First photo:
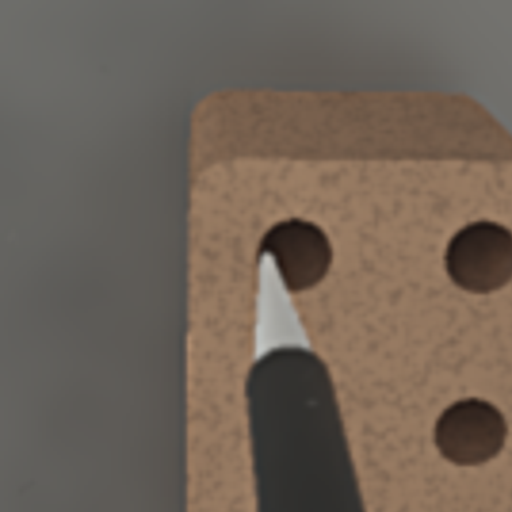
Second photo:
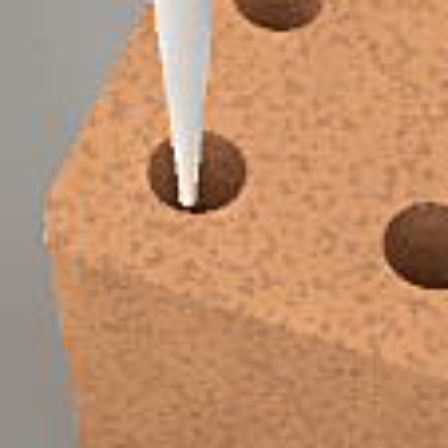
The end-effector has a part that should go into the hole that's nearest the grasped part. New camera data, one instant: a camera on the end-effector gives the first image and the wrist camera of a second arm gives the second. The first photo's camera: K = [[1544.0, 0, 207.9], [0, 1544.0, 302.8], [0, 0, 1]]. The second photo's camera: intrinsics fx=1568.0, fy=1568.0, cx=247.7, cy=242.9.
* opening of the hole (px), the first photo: (294, 255)
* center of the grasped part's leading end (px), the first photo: (266, 259)
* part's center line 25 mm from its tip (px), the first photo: (276, 317)
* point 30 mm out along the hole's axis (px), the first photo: (311, 327)
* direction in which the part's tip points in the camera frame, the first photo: [-0.01, -0.30, 0.96]
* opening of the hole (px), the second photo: (197, 171)
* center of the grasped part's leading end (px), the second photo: (188, 200)
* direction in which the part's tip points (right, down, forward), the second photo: [-0.02, 0.53, 0.85]
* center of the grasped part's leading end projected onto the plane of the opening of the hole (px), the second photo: (188, 201)
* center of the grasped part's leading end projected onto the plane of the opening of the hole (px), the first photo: (266, 258)
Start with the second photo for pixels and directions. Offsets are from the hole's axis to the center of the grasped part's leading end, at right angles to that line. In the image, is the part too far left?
Yes
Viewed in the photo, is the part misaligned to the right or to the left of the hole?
Left
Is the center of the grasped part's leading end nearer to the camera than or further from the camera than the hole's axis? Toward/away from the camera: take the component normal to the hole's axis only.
nearer
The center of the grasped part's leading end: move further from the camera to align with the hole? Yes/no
yes
